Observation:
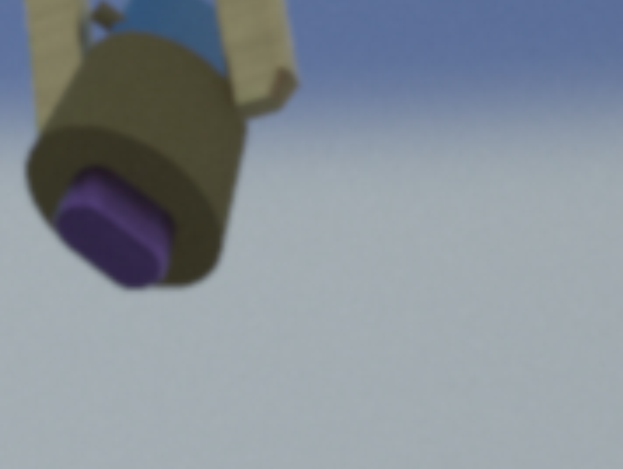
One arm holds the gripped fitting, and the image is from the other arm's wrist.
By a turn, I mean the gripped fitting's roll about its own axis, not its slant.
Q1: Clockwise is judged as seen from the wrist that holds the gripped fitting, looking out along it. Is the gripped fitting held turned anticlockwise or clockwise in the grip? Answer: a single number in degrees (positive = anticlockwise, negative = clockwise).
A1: -30

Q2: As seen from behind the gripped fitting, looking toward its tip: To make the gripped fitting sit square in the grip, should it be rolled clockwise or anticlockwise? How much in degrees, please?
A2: 30° anticlockwise

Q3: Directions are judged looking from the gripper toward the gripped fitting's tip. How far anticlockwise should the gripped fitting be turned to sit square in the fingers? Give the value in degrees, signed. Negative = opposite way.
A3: 30

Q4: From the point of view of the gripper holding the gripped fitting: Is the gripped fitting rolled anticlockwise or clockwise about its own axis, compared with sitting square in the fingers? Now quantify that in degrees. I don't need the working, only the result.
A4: 30° clockwise
